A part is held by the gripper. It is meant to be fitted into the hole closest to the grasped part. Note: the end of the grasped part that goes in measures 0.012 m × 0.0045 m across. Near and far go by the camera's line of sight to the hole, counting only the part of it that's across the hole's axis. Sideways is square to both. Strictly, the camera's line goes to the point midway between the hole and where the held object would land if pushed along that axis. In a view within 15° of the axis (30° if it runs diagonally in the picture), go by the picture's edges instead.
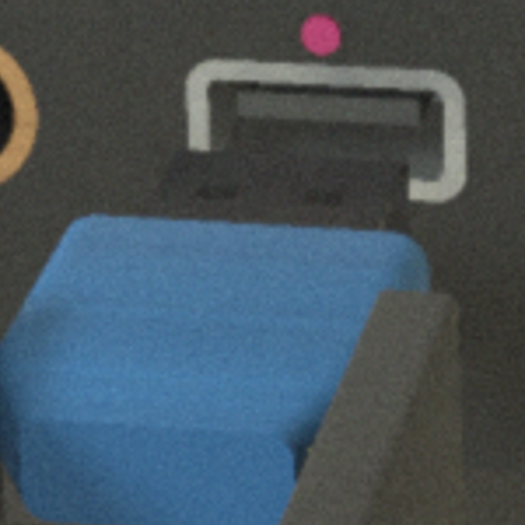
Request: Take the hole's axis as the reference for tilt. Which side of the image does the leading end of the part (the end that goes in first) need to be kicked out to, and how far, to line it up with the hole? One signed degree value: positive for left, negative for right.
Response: -2°

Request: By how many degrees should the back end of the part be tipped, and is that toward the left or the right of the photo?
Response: 2°, toward the left.

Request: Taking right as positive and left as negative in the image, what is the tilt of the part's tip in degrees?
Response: -2°
